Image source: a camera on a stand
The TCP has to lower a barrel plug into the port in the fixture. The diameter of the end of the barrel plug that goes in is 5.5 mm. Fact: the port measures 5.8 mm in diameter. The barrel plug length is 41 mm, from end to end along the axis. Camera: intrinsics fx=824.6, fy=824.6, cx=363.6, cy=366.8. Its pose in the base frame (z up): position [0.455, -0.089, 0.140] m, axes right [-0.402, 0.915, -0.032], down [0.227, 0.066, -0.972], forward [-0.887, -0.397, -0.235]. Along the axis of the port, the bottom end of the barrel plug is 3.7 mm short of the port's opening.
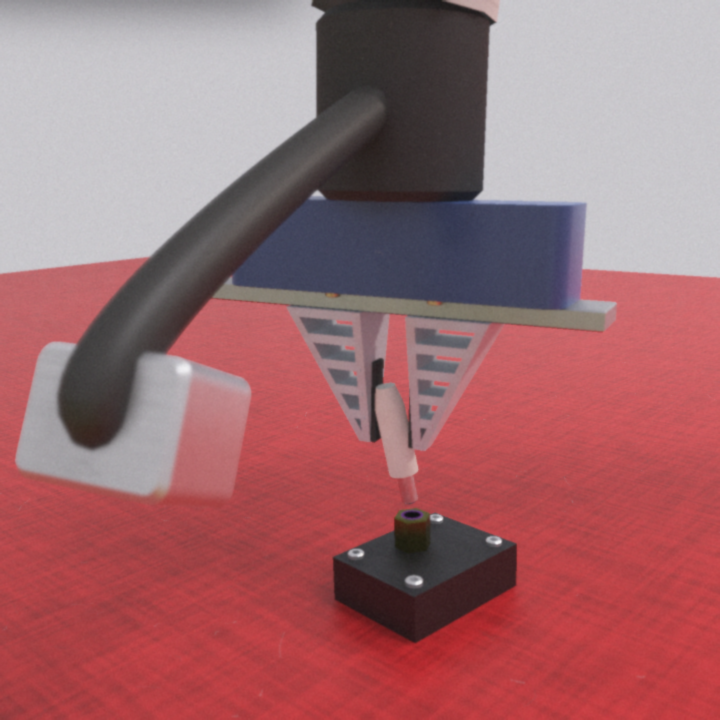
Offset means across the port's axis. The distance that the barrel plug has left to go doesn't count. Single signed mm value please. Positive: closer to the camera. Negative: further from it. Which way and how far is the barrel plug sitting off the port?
-2
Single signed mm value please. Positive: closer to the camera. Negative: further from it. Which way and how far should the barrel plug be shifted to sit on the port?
2
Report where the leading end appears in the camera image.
(410, 501)
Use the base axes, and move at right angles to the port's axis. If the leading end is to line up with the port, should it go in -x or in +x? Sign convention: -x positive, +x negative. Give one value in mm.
-2
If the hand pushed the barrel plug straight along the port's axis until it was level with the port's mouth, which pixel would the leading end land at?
(410, 512)
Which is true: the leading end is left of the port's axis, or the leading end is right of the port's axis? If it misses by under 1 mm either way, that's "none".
none
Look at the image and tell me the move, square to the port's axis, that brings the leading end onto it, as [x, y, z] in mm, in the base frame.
[1.9, 1.3, 0.0]
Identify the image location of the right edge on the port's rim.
(420, 514)
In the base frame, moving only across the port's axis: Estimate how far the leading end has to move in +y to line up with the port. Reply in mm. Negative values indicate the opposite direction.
1
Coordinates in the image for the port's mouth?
(412, 514)
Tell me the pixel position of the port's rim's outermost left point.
(403, 514)
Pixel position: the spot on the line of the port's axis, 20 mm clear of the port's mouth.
(411, 458)
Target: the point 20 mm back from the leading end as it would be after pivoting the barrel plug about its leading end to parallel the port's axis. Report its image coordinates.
(409, 445)
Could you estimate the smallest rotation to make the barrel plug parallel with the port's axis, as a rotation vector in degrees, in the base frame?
[-9, -5, 0]
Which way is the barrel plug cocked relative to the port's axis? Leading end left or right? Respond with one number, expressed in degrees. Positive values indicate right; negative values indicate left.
10.2
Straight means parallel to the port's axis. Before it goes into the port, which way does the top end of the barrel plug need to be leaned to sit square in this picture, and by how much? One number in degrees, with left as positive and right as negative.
-10.2°
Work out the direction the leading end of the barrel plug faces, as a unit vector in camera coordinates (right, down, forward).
[0.21, 0.95, 0.25]
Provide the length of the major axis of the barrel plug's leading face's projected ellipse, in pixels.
11
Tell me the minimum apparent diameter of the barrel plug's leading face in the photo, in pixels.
5
